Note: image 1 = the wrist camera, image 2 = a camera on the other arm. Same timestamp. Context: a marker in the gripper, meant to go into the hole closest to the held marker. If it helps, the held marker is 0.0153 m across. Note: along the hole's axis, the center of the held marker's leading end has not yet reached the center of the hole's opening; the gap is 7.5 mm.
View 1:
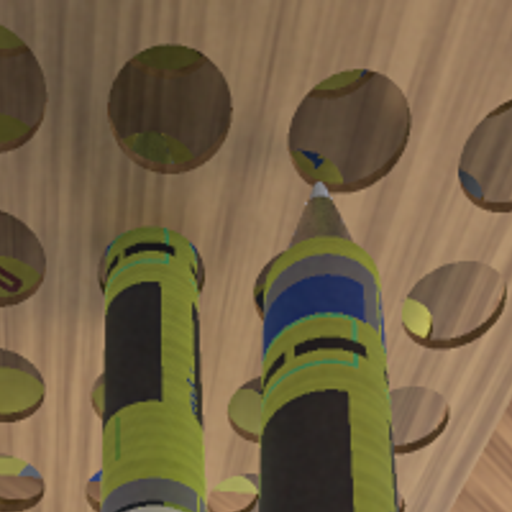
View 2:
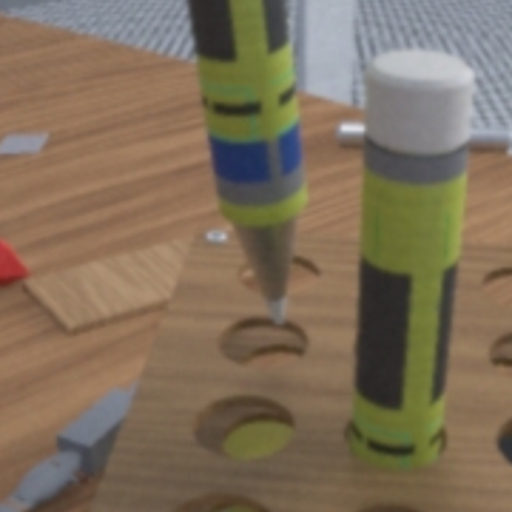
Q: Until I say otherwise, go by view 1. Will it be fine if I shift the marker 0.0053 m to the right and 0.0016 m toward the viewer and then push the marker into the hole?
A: No. Tilt the marker's tail end 3 degrees to the right and 7 degrees away from the viewer, pivoting on its leading end. Then make that move, and push it straight in.
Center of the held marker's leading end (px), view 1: (319, 187)
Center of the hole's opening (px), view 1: (348, 135)
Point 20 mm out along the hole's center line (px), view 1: (362, 223)
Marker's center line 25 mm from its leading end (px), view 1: (321, 287)
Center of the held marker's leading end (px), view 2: (278, 322)
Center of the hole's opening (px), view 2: (263, 341)
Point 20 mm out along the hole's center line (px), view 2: (261, 251)
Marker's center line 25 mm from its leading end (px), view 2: (263, 208)
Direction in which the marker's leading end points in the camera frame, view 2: [0.10, 0.78, 0.62]
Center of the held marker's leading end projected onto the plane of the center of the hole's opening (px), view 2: (278, 354)
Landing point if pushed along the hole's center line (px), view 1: (314, 155)
